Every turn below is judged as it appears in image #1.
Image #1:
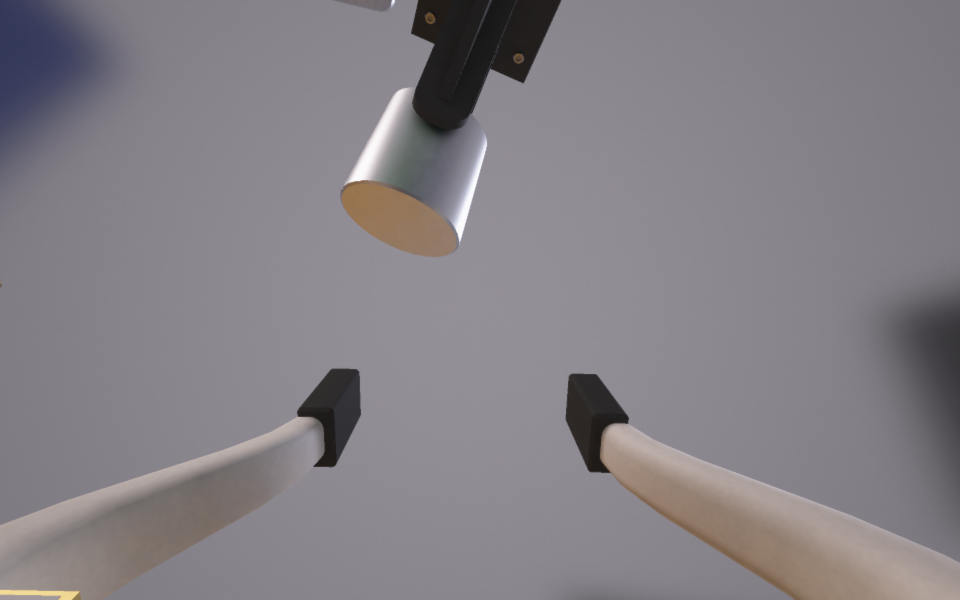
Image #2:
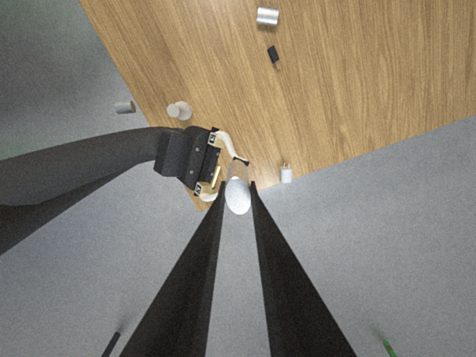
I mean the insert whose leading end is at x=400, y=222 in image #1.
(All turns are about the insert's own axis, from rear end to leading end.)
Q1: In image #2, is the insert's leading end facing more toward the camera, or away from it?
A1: away
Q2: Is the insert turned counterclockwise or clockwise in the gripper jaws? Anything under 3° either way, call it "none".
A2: clockwise
